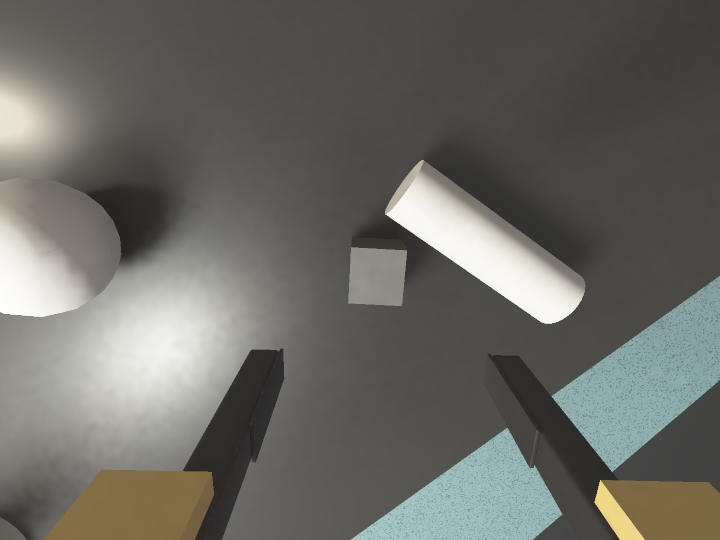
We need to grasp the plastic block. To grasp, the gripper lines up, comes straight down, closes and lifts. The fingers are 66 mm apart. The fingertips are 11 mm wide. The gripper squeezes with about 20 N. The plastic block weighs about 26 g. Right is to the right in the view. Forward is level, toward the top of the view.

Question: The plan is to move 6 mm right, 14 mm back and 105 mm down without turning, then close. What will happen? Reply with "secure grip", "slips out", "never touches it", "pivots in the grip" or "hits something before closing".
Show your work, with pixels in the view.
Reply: Open fingertips: [327, 294] and [437, 296]
Their height above the table: 17 mm
Way in: clear.
The fingers overlap it by 11 mm from their tips.
Width at the pads: 30 mm
Once gripped, the pads press on it head-on.
Weight: about 26 g
Center of mass: [376, 270], 15 mm horizontally from the middle of where it's gripped
The pads can hold that.
Answer: secure grip

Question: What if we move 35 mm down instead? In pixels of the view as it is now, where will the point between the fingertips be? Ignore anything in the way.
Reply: [379, 322]

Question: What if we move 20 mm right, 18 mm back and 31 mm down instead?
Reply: [426, 364]
